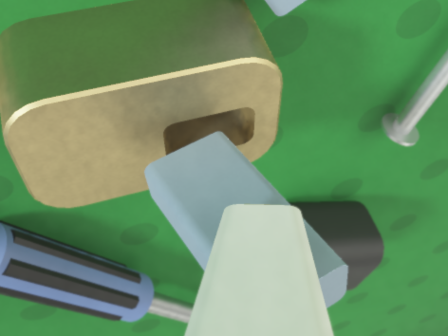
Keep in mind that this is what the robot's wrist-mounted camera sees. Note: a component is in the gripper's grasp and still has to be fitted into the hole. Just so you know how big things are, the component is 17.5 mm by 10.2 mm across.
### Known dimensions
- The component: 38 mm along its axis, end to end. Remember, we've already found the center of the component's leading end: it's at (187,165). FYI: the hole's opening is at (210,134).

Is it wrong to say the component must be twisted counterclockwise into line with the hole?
Yes
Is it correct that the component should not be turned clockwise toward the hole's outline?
No
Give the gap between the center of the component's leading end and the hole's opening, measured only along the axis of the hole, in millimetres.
6 mm
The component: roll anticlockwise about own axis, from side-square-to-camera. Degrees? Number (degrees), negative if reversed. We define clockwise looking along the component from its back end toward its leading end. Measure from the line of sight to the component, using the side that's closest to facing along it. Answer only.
-19
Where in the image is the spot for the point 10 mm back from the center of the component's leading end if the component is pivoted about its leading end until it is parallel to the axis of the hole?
(201,206)
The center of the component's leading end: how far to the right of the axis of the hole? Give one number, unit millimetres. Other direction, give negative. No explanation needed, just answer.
-6
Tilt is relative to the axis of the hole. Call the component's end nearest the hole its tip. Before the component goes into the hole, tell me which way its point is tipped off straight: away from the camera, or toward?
Away
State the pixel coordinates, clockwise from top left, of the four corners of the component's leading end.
(142,166), (223,128), (228,164), (153,202)
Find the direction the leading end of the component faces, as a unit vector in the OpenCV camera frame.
[-0.54, -0.59, 0.60]
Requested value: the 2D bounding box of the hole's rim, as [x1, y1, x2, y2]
[163, 107, 254, 159]
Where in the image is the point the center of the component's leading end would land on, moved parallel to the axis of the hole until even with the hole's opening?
(180,143)
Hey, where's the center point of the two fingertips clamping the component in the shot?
(261,245)
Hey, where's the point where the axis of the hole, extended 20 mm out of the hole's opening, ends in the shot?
(240,214)
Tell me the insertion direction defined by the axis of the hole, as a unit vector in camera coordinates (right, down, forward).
[-0.32, -0.78, 0.53]
